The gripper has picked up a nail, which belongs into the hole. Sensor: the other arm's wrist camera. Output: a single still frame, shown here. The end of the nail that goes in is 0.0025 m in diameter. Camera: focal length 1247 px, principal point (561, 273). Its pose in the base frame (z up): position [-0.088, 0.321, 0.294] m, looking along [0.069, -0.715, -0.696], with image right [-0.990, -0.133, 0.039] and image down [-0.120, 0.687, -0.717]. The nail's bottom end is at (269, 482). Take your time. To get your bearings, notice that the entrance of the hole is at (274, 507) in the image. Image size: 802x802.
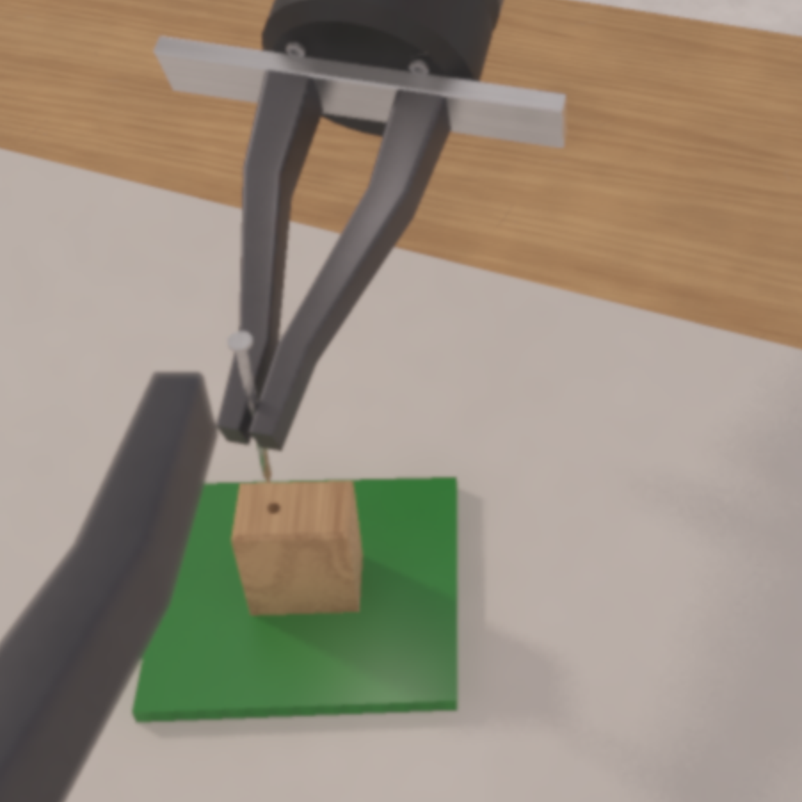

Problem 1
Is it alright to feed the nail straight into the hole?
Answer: Yes. It's lined up and straight, so slide it straight in.
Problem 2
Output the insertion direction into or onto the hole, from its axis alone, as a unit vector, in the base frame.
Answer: [0.00, 0.00, -1.00]
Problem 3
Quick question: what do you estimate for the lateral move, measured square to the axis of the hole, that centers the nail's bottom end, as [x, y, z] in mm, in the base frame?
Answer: [0.0, 0.0, 0.0]
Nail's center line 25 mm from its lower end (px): (255, 419)
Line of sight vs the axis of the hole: 36°
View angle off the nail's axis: 38°
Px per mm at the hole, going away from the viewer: 3.2
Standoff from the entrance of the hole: 11 mm
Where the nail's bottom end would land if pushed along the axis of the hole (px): (274, 507)
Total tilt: 0°
